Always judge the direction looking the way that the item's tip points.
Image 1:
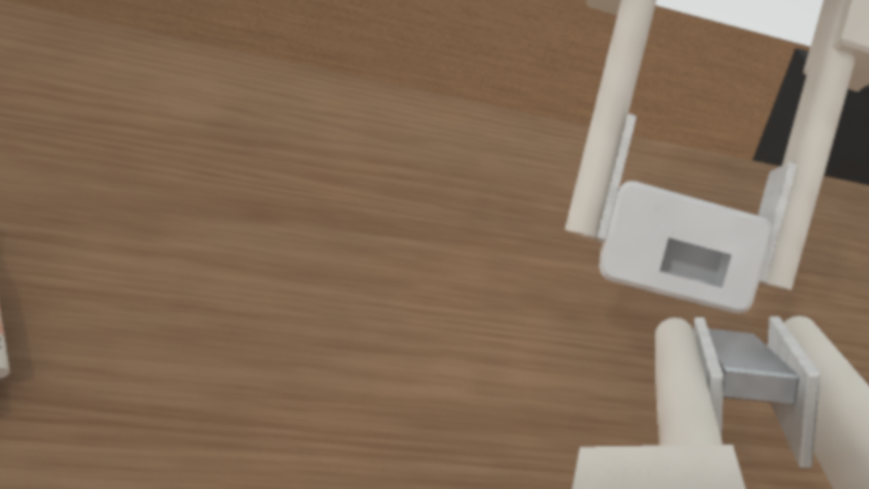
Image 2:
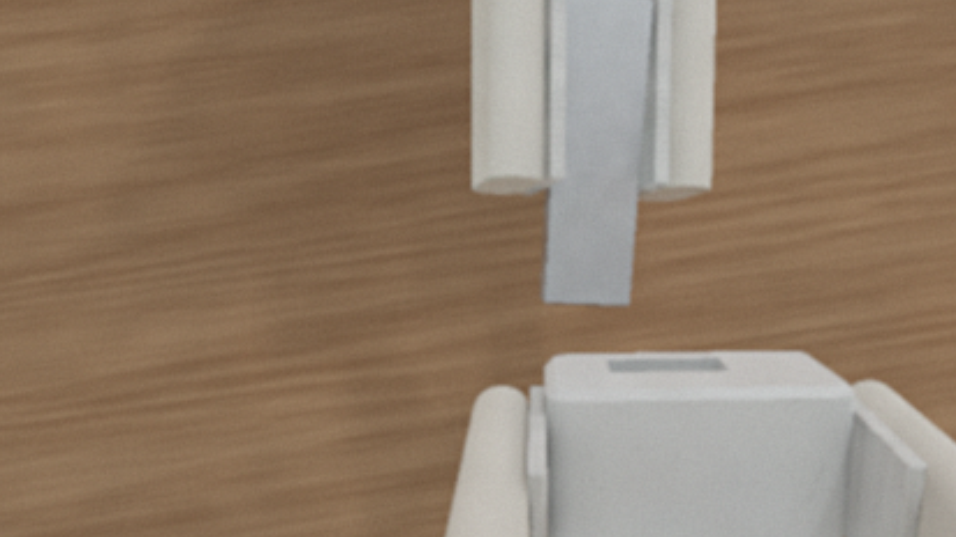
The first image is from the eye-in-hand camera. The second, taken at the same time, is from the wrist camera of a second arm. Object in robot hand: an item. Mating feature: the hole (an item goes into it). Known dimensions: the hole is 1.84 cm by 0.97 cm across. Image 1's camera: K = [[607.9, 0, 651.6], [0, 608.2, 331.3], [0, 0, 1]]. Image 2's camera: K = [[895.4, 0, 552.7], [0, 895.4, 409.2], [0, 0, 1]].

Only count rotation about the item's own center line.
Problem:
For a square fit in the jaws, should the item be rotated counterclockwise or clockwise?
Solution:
Counterclockwise
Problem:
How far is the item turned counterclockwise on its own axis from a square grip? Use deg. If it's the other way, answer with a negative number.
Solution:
-7
